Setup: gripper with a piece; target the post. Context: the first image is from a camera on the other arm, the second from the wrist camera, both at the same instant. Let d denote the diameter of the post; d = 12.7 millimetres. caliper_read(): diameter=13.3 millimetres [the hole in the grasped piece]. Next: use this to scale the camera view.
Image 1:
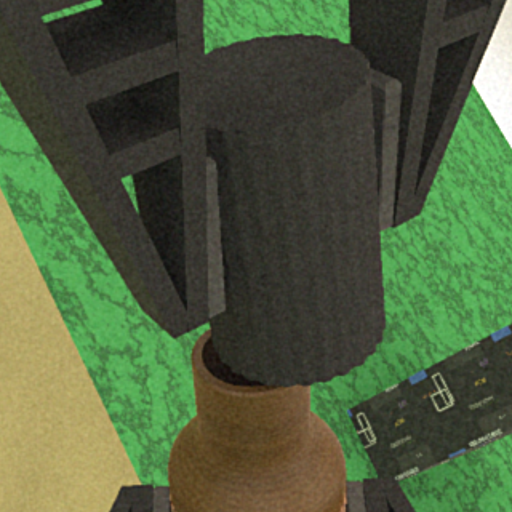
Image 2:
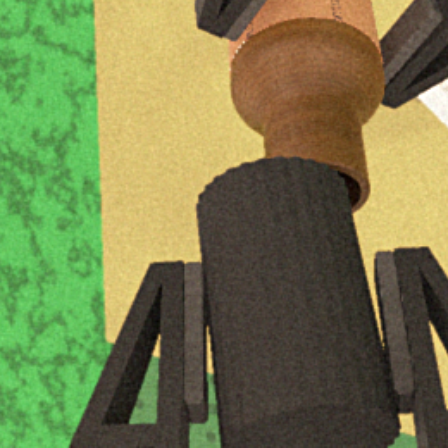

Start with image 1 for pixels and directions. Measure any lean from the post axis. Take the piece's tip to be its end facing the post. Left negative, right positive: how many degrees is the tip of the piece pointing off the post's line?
5°
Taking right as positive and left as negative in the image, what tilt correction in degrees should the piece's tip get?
-5°
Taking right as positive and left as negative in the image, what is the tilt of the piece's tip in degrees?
5°
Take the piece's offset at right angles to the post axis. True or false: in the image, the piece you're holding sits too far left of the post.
False
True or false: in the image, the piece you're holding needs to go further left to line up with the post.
True
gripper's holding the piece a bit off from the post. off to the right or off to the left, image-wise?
to the right
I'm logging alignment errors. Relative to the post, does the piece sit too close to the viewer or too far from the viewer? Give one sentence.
It sits too far from the viewer.
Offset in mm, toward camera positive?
-3.0 mm
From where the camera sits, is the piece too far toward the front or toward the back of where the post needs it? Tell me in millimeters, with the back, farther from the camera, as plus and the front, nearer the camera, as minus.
+3.0 mm
